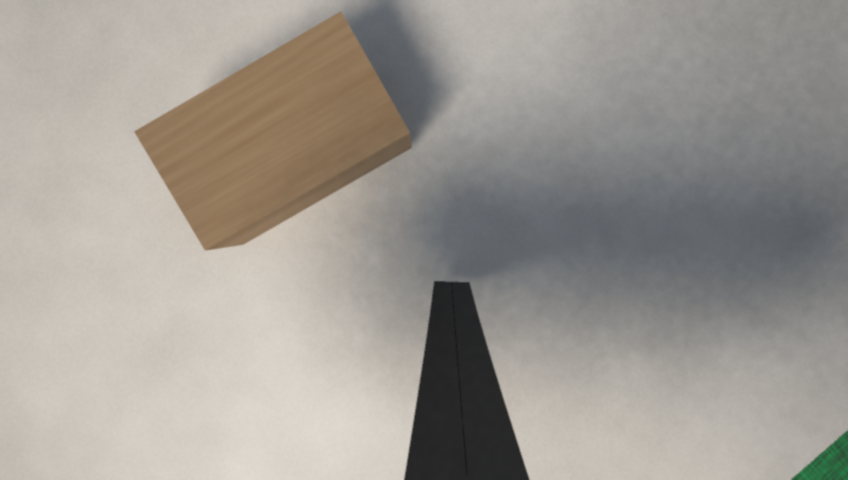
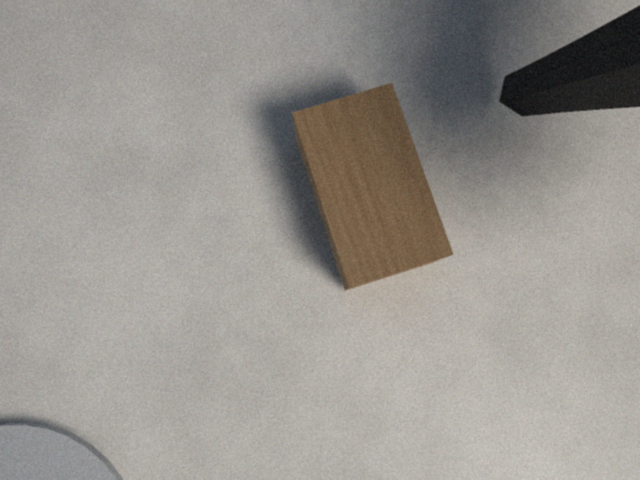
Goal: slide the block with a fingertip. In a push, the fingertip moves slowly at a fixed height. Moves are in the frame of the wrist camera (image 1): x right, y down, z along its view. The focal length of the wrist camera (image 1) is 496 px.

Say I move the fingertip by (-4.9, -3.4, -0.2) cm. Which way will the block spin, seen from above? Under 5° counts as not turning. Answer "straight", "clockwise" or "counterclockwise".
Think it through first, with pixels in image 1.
The push goes from (450, 295) to (286, 182).
In image 1, it goes mostly left.
The center of mass is at (286, 140).
The push's line passes below the center of mass.
Pushing left, below the center of mass, turns it clockwise.
Answer: clockwise

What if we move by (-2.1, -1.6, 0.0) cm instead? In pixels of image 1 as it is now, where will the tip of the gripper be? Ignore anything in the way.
(379, 240)

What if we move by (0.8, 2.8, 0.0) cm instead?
(476, 388)

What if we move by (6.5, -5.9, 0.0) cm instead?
(665, 99)

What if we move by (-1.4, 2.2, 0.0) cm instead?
(402, 366)
